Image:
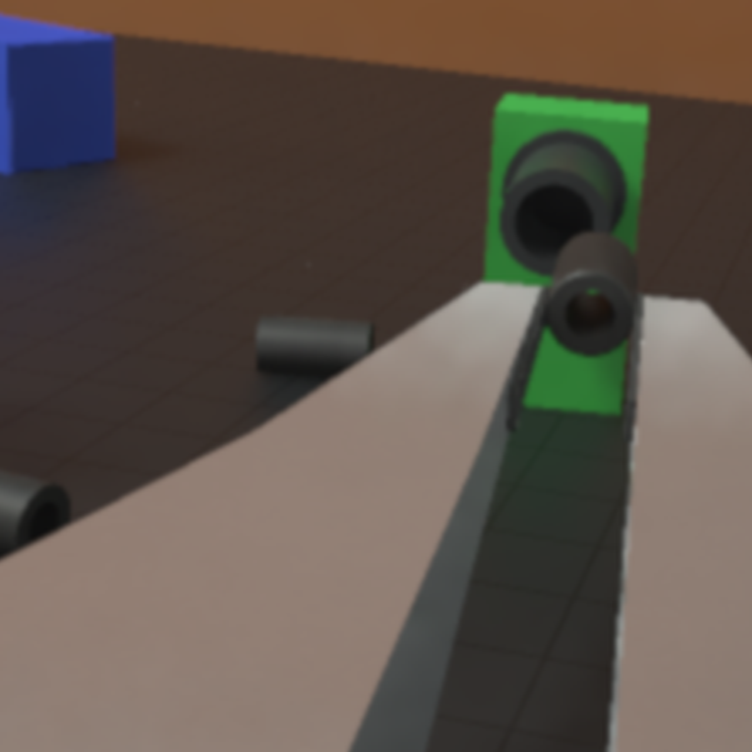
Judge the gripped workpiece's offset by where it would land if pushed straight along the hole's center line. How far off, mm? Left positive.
-8.2 mm
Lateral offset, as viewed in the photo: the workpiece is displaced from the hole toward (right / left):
Right
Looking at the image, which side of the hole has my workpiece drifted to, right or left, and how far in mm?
Right, 8.2 mm
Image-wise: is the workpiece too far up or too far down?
Too far up
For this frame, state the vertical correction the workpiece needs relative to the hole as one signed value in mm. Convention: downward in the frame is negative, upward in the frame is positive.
-2.6 mm
